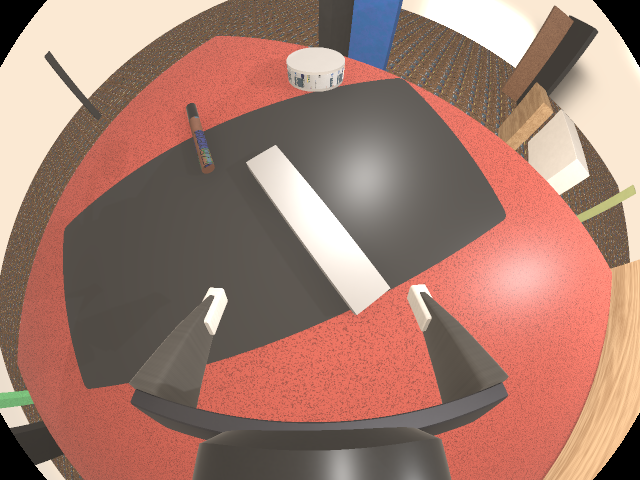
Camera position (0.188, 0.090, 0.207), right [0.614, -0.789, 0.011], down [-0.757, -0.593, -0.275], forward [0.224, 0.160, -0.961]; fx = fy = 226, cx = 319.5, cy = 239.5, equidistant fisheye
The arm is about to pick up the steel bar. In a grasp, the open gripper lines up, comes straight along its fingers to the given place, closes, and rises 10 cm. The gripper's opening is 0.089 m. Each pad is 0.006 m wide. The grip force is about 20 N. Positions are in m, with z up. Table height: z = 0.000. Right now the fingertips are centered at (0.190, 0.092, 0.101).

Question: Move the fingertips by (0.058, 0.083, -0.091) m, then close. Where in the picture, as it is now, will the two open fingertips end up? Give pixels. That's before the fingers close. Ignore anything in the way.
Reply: (243, 199) and (332, 196)

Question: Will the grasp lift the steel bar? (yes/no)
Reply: no

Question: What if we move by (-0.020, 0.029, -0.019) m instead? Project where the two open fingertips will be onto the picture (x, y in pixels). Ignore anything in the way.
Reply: (186, 288) and (333, 292)

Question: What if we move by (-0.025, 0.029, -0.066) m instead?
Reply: (215, 297) and (326, 299)

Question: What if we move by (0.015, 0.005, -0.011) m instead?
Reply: (243, 269) and (406, 266)

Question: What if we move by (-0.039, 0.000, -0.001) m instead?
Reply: (186, 348) and (361, 356)

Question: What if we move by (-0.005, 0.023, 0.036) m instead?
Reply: (148, 259) and (388, 258)

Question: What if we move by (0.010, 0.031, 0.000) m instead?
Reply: (199, 240) and (370, 238)

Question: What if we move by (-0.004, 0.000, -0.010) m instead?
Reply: (229, 301) and (396, 299)

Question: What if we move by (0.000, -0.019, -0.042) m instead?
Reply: (271, 316) and (405, 311)
